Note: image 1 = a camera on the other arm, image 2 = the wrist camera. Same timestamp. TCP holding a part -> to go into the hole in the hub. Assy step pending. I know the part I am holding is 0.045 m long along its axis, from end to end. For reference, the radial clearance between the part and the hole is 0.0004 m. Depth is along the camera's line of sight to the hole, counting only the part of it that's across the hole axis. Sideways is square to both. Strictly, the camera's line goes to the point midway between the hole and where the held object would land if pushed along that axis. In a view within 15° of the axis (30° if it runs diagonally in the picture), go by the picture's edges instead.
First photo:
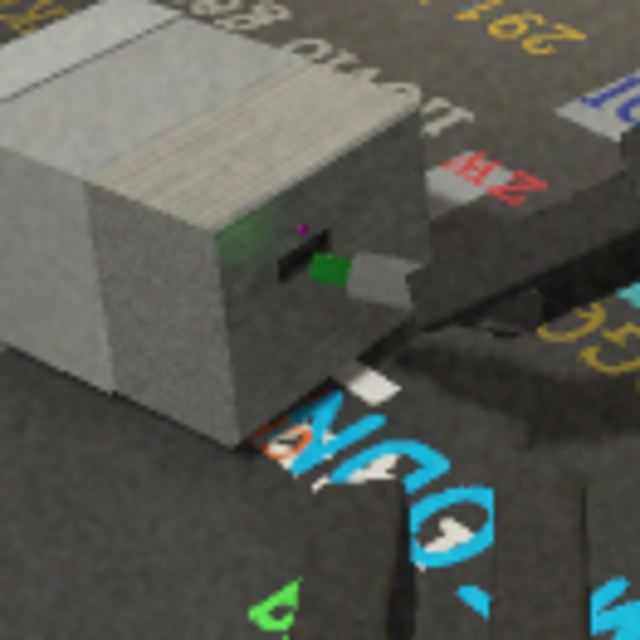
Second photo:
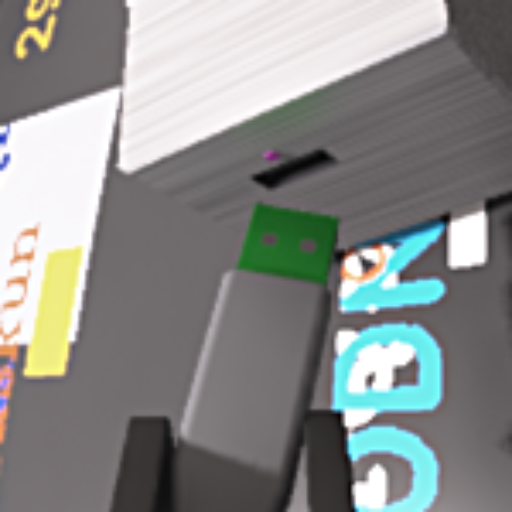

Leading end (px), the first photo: (337, 270)
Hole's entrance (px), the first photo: (305, 256)
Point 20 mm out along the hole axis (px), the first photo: (392, 291)
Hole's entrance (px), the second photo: (294, 170)
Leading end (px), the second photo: (297, 218)
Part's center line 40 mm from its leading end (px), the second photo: (230, 489)
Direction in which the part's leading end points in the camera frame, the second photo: [0.16, -0.77, 0.62]
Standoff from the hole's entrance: 7.6 mm
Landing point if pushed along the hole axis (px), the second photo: (295, 170)
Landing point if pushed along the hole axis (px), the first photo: (305, 257)

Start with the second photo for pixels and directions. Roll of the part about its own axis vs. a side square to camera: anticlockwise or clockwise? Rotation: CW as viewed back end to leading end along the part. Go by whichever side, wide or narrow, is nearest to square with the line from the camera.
Anticlockwise

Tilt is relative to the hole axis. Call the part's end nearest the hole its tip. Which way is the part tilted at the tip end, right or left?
Right

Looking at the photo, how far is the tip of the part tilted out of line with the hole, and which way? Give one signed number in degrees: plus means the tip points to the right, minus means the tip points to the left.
15°

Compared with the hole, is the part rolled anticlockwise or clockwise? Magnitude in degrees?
Clockwise, 34 degrees

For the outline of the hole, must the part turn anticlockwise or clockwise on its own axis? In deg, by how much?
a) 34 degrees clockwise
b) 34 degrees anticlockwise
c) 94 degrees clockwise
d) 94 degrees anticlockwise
b

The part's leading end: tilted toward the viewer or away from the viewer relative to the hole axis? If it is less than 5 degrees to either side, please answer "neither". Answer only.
Away

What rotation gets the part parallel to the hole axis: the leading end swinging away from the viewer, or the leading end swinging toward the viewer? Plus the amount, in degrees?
Toward, 8 degrees

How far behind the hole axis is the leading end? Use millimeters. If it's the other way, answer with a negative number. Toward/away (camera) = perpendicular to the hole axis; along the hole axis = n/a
0.2
